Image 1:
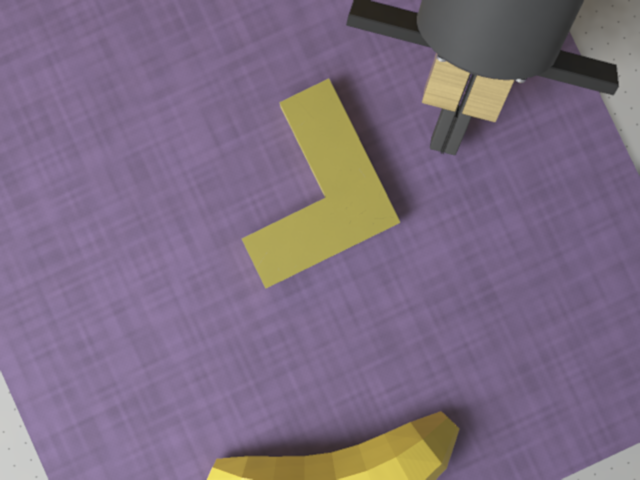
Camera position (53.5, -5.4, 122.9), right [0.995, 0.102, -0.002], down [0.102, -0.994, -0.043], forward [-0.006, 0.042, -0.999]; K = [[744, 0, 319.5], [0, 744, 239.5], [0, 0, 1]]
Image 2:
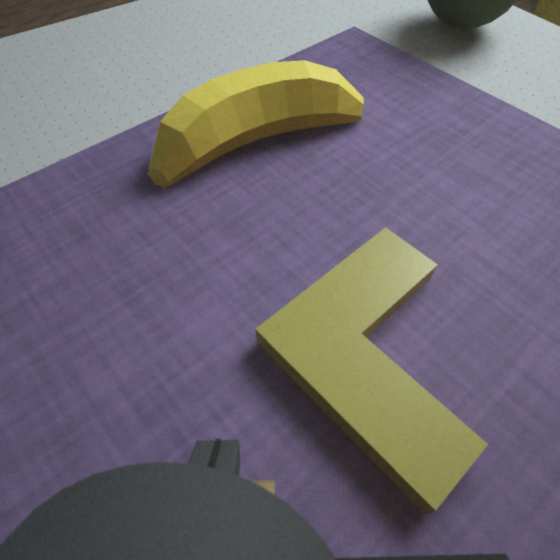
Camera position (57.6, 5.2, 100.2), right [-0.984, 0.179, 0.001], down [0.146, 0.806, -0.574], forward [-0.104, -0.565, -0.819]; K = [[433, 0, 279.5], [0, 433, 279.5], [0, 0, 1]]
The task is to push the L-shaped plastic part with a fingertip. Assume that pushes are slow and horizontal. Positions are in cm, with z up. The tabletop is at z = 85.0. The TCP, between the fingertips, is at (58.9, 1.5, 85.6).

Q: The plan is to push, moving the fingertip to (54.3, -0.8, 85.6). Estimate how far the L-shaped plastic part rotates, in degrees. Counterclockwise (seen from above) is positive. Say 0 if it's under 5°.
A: 0

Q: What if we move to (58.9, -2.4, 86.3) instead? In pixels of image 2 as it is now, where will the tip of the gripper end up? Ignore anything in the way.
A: (205, 337)
